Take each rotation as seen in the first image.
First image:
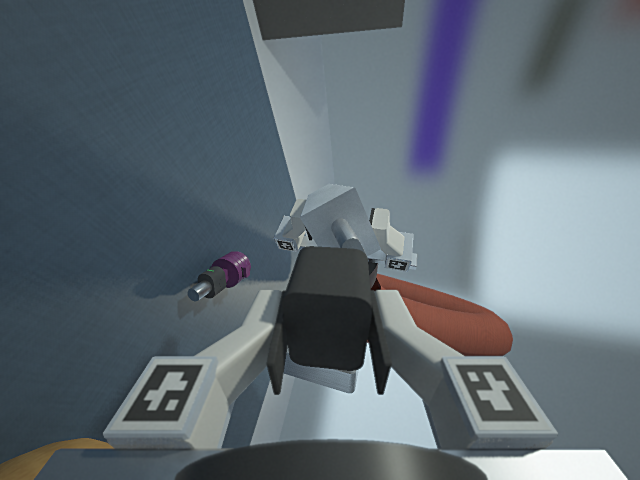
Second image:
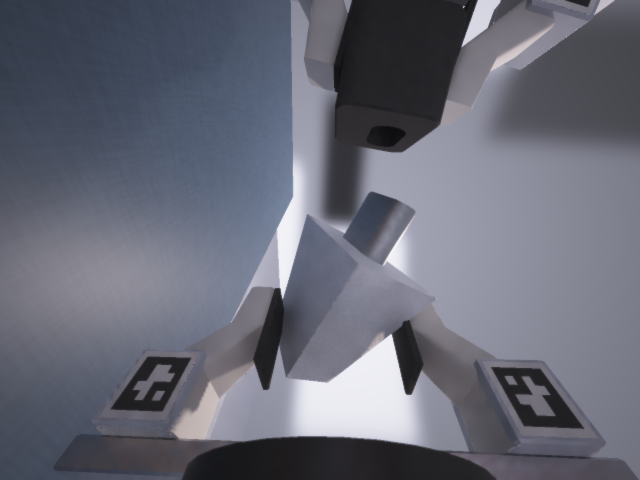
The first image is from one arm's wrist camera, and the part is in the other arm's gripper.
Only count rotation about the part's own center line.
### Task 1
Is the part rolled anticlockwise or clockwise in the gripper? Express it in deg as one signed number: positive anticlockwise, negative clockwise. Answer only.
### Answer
+26
